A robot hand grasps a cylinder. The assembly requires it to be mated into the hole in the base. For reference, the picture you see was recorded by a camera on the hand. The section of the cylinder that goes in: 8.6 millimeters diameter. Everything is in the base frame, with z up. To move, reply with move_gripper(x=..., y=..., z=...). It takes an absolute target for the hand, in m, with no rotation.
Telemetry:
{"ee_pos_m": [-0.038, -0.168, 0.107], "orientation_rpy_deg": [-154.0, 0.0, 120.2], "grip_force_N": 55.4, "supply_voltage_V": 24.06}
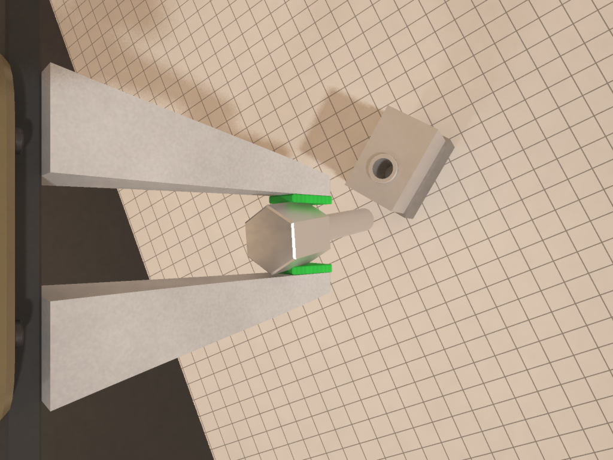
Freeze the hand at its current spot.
move_gripper(x=-0.038, y=-0.168, z=0.107)
